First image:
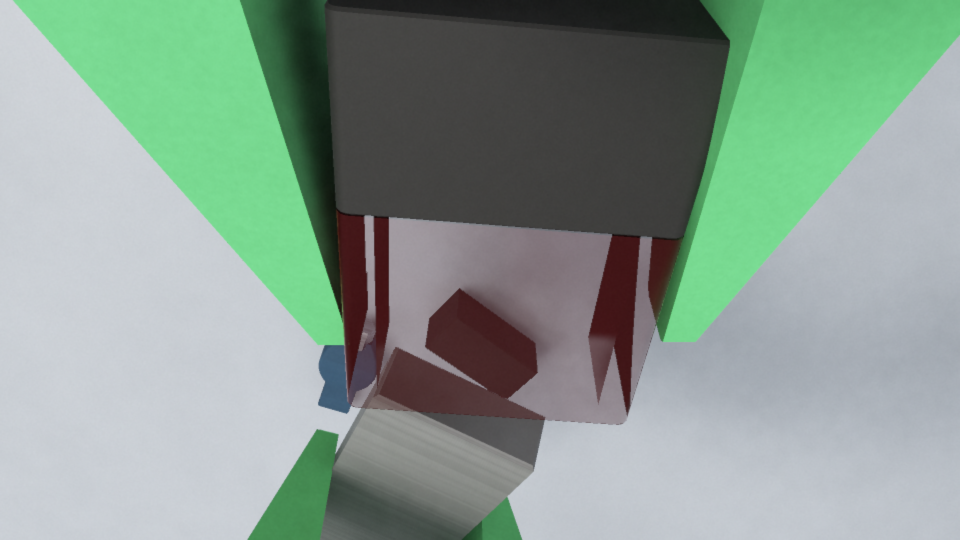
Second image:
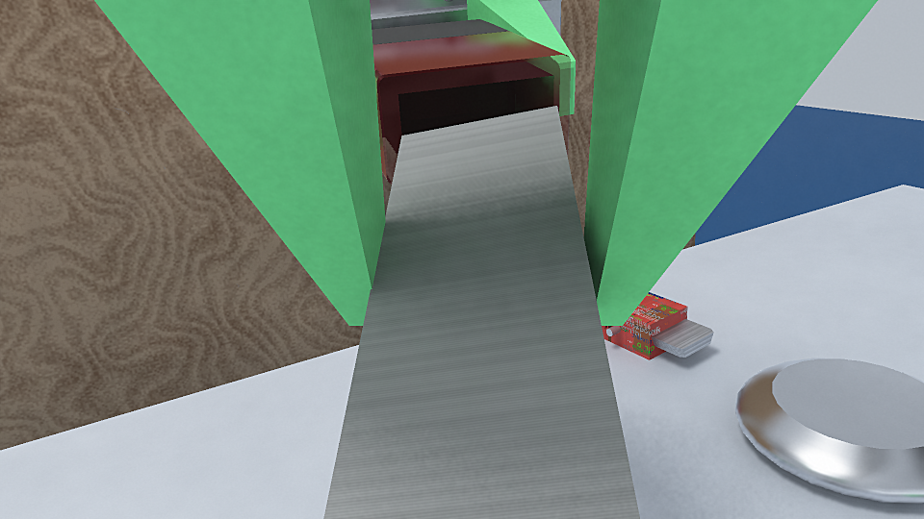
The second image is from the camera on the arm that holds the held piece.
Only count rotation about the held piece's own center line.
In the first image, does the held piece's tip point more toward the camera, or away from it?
Toward

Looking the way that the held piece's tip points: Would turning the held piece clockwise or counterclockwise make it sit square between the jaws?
Clockwise
